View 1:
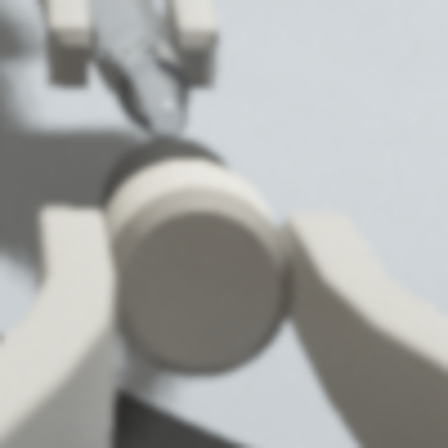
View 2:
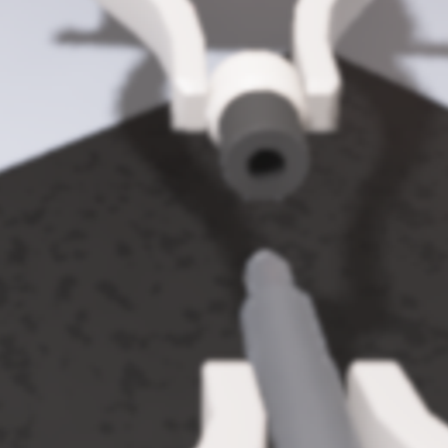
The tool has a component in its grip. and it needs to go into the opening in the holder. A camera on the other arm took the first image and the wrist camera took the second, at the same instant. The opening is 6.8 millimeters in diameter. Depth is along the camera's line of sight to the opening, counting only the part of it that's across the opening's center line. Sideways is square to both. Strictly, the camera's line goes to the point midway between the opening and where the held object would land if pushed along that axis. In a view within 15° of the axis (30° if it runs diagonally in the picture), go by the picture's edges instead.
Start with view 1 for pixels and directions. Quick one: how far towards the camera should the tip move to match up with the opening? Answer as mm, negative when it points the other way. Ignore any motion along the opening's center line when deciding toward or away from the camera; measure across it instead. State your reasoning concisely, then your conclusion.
View 1: tip at (168, 121), opening at (170, 204)
View 2: tip at (264, 261), opening at (266, 165)
Let g be the gap along the axis, d the offset away from view 1's camera, and s the offset to the right in view 1
s ≈ 3.2 mm
In view 1 it looks 9.0 mm out along the axis: 0.32 g - 0.95 d + 0.03 s = 9.0
In view 2 it looks 13.3 mm out along the axis: 0.56 g + 0.7 d - 0.45 s = 13.3
Solving: g = 26.8 mm, d = -0.4 mm
Final answer: -0.4
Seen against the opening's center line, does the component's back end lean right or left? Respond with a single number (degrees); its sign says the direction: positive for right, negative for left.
-2
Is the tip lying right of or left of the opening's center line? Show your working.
Tip at (168, 121), opening at (170, 204)
Gap along the axis ≈ 26.8 mm
Pushed straight in, it lands at (197, 190)
Its miss has a component of 30.6 px right
Scale that way ≈ 9.43 px/mm
Offset = 30.6 / 9.43 = 3.2 mm
Final answer: right
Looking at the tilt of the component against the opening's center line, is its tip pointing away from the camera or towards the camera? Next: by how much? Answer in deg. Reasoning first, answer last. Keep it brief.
Tip at (168, 121)
50 mm back along its center line: (116, 20)
If it were straight, that would be at (130, 33)
The difference has a component of 17.6 px towards the camera
At about 6.56 px/mm, that's 17.6 / 6.56 = 2.7 mm
Its back end leans asin(2.7 / 50) = 3° that way, so its tip points away from the camera
Final answer: away, 3 degrees
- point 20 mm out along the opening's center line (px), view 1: (150, 149)
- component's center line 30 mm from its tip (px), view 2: (299, 411)
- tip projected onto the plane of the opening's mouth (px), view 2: (248, 157)
